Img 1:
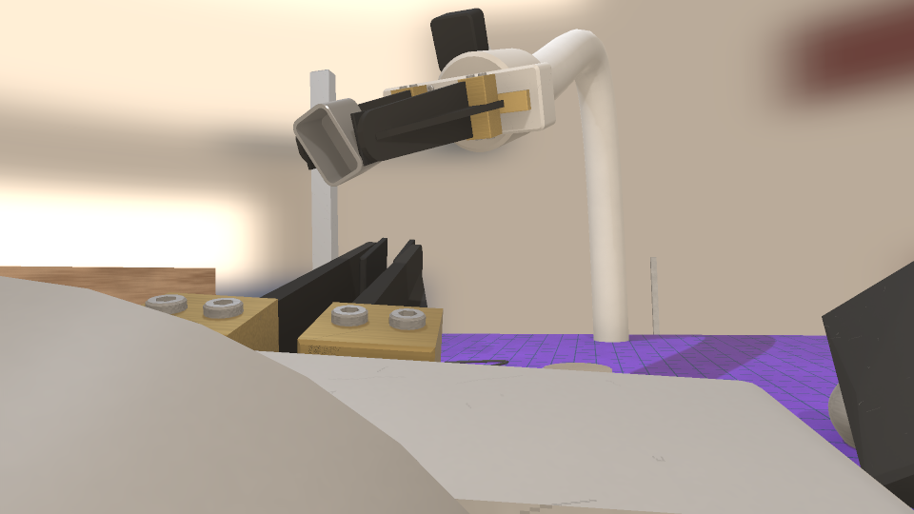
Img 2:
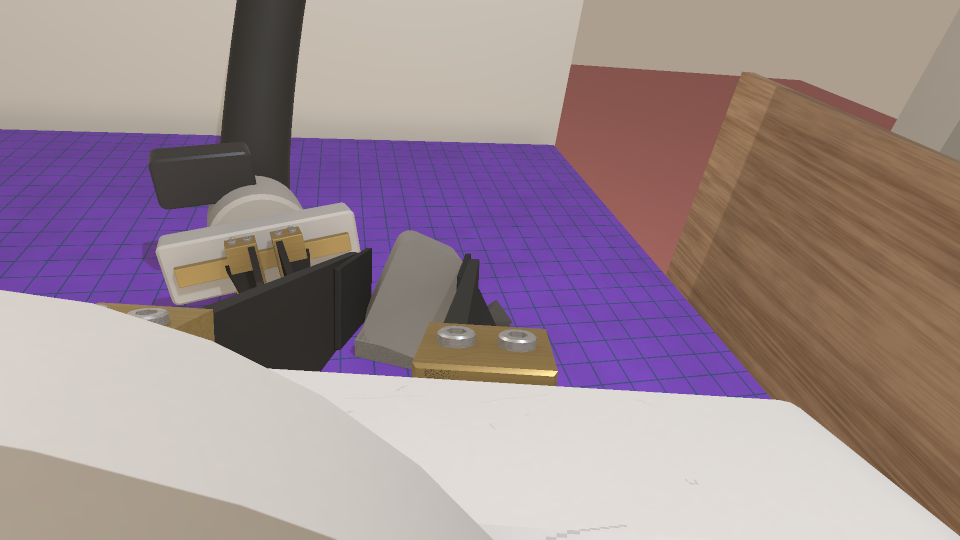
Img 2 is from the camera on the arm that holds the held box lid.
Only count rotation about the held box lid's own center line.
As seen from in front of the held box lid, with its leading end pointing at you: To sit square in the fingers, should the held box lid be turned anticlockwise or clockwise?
clockwise
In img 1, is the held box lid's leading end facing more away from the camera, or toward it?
toward
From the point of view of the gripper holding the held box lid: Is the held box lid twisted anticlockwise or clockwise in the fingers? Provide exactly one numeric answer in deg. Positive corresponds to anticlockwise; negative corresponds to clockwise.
-22
